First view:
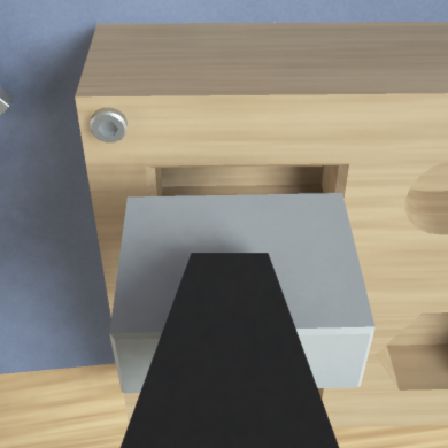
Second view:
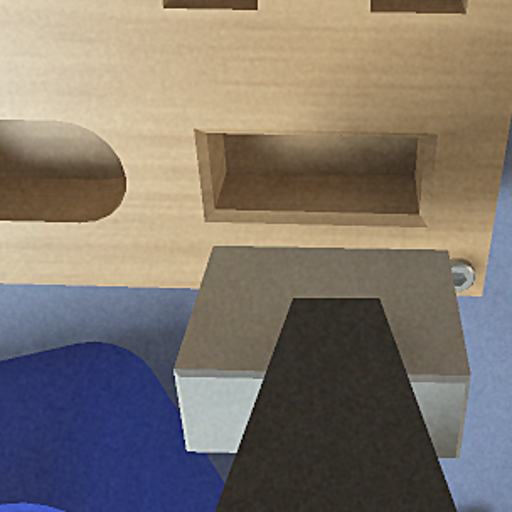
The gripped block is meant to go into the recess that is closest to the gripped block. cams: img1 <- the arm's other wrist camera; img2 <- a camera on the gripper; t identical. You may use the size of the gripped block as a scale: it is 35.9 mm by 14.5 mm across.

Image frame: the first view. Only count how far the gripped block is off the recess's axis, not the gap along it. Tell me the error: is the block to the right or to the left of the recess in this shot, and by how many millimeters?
To the left, 2.5 millimeters
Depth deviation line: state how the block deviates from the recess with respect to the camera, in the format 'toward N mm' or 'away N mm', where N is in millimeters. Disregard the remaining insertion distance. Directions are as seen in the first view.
toward 9.1 mm
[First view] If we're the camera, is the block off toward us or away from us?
toward us
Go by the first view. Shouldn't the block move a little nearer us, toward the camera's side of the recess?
No
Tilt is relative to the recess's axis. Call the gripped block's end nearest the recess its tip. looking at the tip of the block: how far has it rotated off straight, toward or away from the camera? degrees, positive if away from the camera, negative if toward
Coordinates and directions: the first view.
-3°
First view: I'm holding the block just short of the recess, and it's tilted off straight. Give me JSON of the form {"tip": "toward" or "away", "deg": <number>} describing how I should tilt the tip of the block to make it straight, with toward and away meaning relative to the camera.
{"tip": "away", "deg": 3}
